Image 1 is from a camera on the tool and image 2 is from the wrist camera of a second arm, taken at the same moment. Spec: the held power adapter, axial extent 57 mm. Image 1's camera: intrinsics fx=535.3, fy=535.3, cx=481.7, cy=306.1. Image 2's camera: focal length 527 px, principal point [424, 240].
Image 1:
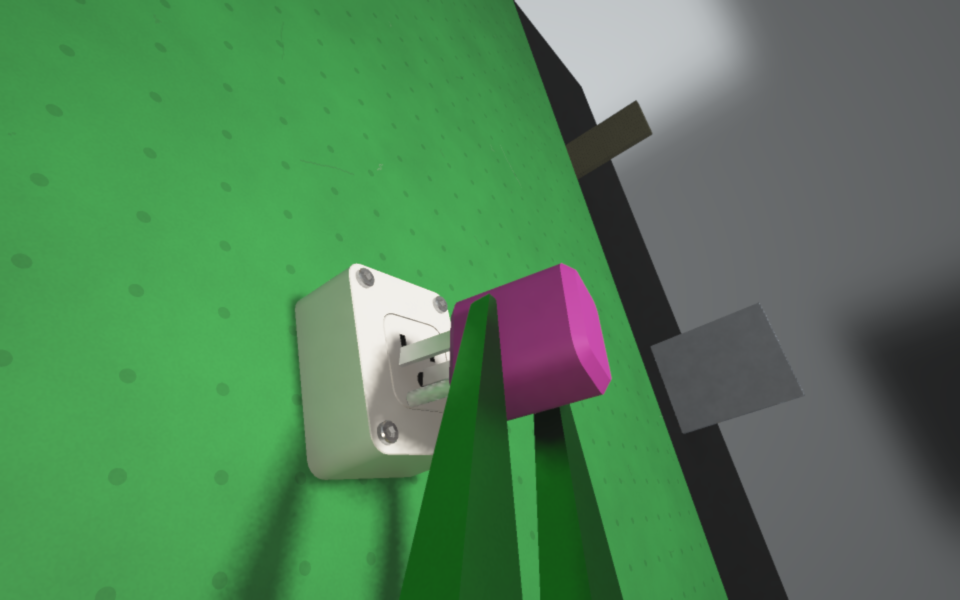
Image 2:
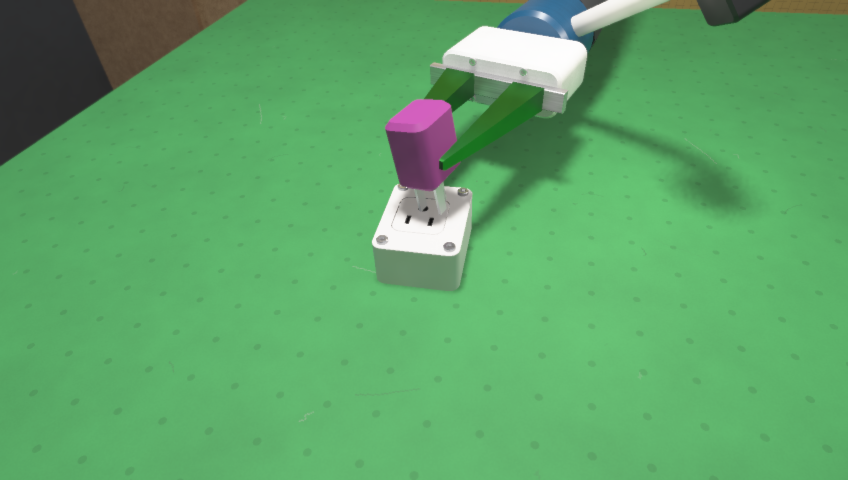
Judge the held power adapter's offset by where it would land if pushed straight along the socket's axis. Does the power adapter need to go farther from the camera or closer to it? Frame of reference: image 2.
Closer to the camera, by 6.2 mm.
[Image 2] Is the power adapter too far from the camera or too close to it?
Too far from the camera, by 6.2 mm.
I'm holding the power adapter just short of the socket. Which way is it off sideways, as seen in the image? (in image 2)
Right.
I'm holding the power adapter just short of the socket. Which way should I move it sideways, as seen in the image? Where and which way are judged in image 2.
Left.
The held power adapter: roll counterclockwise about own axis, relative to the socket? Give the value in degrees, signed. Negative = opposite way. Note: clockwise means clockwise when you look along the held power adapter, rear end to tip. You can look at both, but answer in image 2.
-20
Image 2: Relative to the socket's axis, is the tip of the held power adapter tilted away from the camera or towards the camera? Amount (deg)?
5° towards
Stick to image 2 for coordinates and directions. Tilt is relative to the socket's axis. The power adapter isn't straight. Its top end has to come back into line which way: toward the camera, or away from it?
toward
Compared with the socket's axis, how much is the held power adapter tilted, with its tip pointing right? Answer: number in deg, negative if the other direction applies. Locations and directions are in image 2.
9
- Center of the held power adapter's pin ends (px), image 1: [411, 382]
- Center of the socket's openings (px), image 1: [420, 363]
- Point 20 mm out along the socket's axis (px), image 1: [469, 339]
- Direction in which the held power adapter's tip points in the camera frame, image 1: [-0.88, 0.32, 0.34]
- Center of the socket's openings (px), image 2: [421, 214]
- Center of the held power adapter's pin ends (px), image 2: [437, 205]
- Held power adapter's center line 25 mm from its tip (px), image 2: [429, 166]
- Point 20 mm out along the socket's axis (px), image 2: [419, 185]
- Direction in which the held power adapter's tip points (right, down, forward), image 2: [0.20, 0.79, 0.58]
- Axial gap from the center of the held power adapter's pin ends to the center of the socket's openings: 0.15 cm
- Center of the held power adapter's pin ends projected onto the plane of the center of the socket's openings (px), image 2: [437, 207]
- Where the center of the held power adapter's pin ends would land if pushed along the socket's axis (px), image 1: [407, 384]
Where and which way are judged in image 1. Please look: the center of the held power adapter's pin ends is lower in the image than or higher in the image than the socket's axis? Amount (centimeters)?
0.41 cm lower
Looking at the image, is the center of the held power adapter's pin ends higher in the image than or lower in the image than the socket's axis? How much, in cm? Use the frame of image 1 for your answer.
0.41 cm lower
